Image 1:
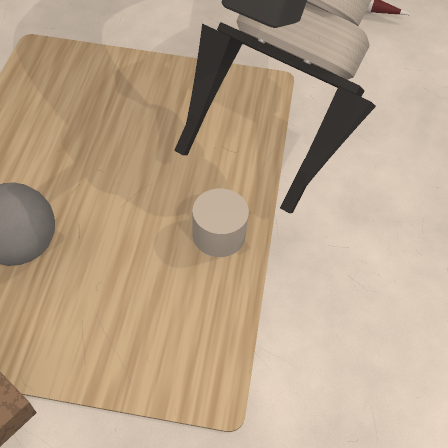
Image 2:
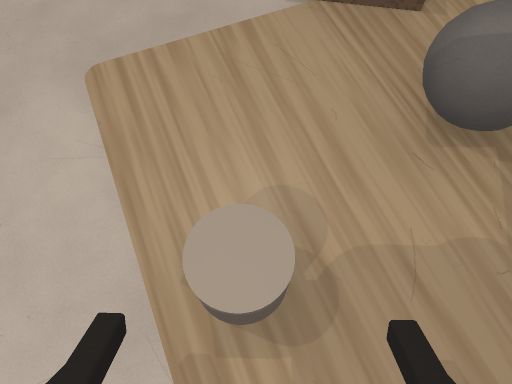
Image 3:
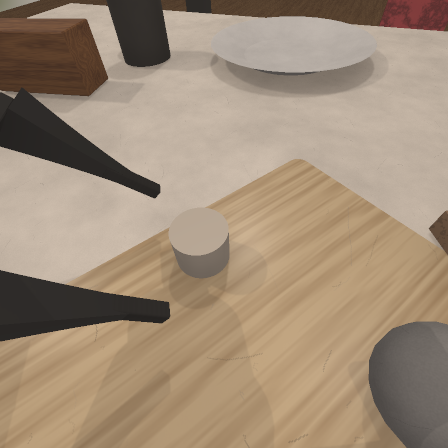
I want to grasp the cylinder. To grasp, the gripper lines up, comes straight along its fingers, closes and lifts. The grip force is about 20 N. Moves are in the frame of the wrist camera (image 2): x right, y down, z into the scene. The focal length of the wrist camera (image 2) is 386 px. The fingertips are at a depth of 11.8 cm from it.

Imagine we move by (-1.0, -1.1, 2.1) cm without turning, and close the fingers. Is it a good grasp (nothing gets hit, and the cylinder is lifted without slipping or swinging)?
Yes.

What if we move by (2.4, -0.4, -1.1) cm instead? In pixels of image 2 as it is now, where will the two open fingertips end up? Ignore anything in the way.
(199, 321) and (486, 328)

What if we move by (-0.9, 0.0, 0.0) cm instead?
(95, 323) and (356, 329)

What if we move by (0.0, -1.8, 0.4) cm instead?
(130, 262) and (382, 268)

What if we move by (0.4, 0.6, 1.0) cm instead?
(147, 332) and (387, 338)
